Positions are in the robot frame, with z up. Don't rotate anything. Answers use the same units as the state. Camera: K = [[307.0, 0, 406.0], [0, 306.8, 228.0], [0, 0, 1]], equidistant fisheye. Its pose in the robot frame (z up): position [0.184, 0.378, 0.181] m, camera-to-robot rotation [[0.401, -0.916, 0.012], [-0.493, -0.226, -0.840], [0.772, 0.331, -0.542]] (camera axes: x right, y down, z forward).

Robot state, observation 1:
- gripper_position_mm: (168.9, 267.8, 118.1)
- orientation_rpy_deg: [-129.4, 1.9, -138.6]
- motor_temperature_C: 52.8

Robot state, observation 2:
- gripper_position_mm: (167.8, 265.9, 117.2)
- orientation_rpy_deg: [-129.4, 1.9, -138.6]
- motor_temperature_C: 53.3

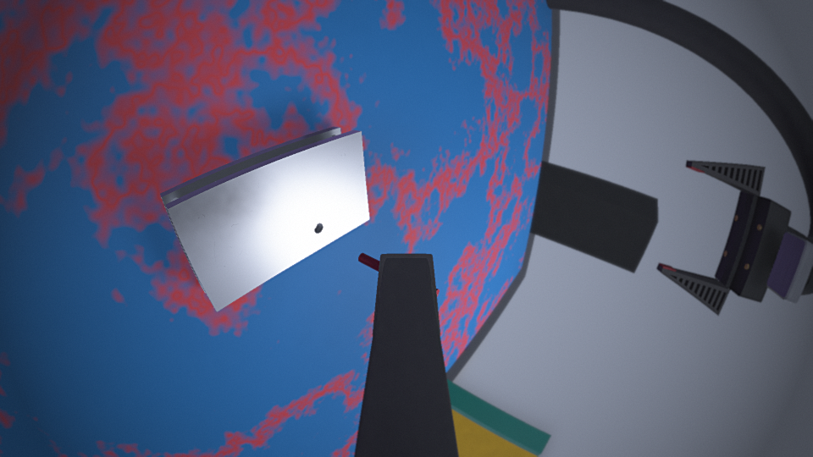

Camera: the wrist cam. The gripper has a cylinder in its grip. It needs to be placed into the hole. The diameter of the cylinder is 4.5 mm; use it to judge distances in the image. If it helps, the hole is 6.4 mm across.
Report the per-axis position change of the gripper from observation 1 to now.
(-1.1, -1.9, -0.9)
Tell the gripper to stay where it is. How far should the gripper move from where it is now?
(0.0, 0.0, 0.0)
